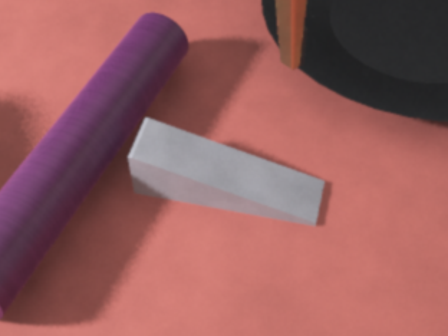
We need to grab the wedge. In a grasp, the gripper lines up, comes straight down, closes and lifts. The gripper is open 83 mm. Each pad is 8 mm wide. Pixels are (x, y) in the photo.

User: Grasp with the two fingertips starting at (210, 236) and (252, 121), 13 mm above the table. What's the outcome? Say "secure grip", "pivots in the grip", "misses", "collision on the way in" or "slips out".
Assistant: secure grip
